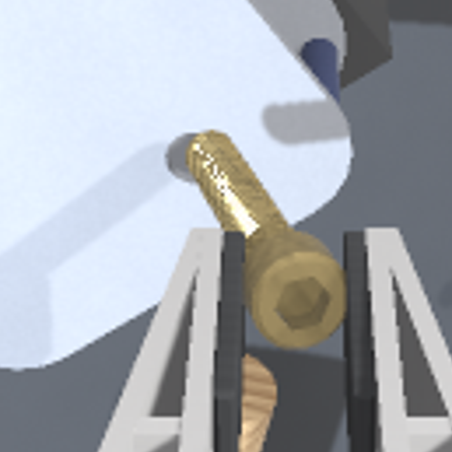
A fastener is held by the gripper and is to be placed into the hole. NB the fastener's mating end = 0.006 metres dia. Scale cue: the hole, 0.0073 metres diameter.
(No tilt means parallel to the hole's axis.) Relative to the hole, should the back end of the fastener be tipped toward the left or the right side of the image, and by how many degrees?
Toward the left side, 13 degrees
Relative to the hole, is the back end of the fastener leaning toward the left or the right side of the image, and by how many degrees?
Toward the right side, 13 degrees
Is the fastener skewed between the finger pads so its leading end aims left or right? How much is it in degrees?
15 degrees left
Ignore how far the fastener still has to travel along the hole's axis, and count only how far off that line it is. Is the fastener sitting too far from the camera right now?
No
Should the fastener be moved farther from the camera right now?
Yes
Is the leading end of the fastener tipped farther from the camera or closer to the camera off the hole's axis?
farther
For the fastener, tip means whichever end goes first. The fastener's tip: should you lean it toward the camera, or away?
toward
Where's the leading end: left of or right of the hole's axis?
right
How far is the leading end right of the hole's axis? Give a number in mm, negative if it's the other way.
+1.5
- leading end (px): x=209, y=154
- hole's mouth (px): x=196, y=158
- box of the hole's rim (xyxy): [165, 132, 226, 183]
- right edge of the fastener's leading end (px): x=234, y=154
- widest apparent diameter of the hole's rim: 61 px
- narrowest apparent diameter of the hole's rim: 51 px
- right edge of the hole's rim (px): x=226, y=160
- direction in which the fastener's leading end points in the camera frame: [-0.26, -0.15, 0.95]
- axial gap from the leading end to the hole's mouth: 6.5 mm
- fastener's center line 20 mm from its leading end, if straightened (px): x=200, y=265
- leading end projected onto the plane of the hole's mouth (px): x=212, y=122
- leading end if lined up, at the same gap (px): x=193, y=190
